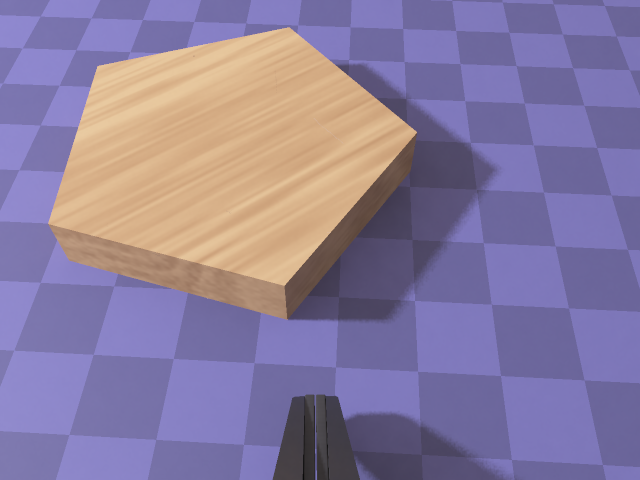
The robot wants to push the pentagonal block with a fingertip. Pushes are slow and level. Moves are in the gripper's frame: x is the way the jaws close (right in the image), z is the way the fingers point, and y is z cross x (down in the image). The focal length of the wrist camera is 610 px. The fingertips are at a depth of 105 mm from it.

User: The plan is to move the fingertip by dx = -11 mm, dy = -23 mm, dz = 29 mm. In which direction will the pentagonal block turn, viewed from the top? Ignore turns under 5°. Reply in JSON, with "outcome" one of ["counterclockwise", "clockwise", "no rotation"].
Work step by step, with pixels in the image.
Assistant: The push goes from [315, 406] to [261, 235].
In the image, it goes mostly up.
The center of mass is at [232, 154].
The push's line passes through the center of mass.
Pushing up, through the center of mass, slides it with almost no turn.
Answer: {"outcome": "no rotation"}

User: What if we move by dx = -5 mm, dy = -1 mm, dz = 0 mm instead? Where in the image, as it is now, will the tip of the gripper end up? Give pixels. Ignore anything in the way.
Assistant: [284, 401]
